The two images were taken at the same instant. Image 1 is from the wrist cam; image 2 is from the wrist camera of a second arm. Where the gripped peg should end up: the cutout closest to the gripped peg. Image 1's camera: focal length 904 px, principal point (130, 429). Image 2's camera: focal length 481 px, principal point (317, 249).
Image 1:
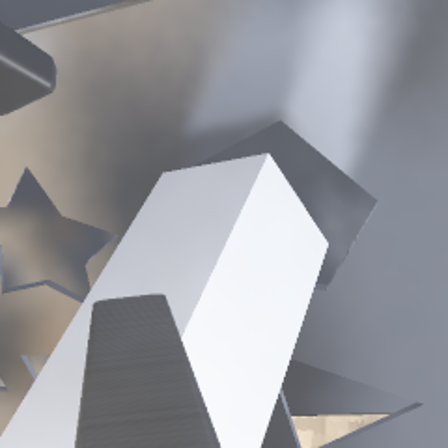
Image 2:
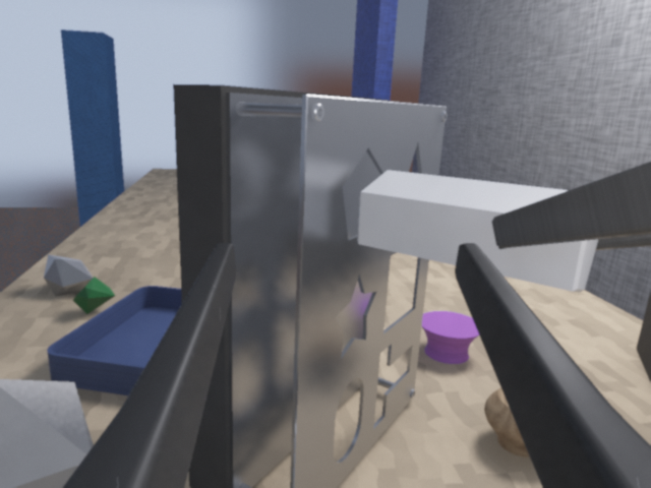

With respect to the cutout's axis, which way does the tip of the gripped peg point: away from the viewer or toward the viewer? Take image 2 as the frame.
Away
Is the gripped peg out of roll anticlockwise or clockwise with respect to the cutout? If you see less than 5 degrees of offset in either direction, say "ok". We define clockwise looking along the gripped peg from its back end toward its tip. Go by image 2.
Clockwise
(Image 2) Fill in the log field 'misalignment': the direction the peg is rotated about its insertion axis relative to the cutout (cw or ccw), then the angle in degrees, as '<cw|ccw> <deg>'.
cw 17
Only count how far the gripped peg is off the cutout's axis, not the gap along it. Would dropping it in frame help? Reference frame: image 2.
No
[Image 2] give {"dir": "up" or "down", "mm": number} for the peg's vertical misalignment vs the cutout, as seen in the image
{"dir": "down", "mm": 5.5}
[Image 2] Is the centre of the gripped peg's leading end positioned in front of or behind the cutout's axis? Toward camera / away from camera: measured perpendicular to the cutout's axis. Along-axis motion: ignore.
In front
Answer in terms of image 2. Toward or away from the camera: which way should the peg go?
Away from the camera
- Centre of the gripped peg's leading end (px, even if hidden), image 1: (237, 228)
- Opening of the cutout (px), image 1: (273, 215)
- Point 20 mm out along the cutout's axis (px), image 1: (250, 278)
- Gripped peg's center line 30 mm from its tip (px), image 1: (194, 320)
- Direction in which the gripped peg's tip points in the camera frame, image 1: [0.33, -0.68, 0.66]
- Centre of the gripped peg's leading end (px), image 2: (376, 212)
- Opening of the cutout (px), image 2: (364, 197)
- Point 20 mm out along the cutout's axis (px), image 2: (408, 203)
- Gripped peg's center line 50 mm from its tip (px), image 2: (497, 232)
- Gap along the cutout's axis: 7.1 mm
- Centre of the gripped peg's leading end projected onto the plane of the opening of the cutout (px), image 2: (361, 209)
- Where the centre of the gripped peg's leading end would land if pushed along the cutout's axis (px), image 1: (245, 207)
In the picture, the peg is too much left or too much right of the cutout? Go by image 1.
Too much left
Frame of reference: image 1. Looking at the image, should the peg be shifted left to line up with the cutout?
No
